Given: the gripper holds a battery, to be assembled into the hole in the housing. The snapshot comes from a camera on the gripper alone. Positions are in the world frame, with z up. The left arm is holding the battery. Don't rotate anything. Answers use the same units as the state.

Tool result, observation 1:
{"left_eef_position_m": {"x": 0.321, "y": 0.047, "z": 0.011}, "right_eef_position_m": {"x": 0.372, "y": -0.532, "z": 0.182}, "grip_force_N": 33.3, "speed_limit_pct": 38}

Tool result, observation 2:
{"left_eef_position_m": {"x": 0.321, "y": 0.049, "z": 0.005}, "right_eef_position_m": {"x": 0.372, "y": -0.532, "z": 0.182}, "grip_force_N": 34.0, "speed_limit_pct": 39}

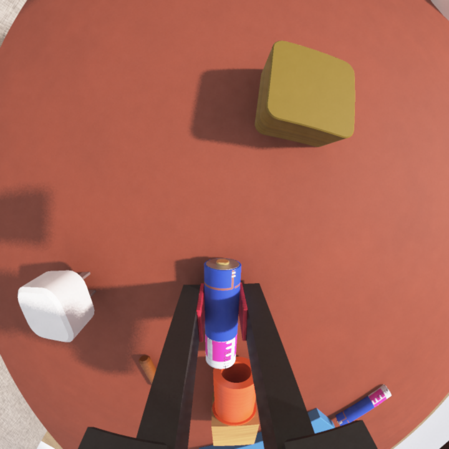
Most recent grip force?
34.0 N
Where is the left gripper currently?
{"x": 0.321, "y": 0.049, "z": 0.005}
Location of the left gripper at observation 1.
{"x": 0.321, "y": 0.047, "z": 0.011}
